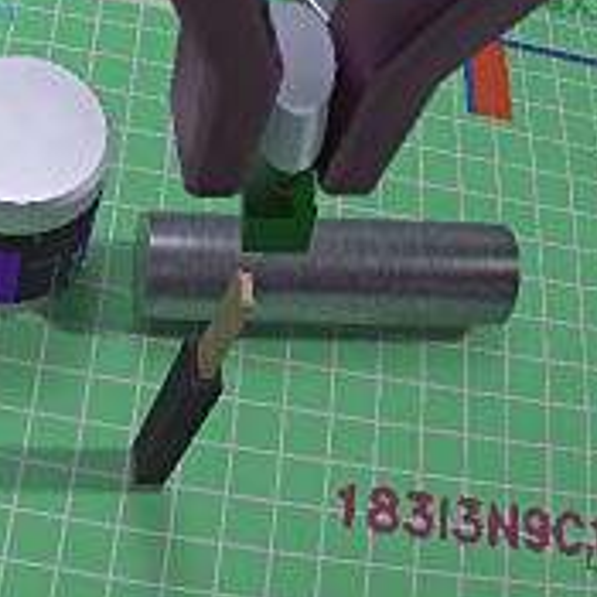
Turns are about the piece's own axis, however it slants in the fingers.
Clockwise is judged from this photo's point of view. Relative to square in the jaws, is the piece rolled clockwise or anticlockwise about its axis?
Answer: Clockwise
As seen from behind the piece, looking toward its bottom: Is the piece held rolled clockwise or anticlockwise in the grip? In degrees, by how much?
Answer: 8.3 degrees clockwise
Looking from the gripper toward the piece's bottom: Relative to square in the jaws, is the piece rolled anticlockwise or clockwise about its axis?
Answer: Clockwise
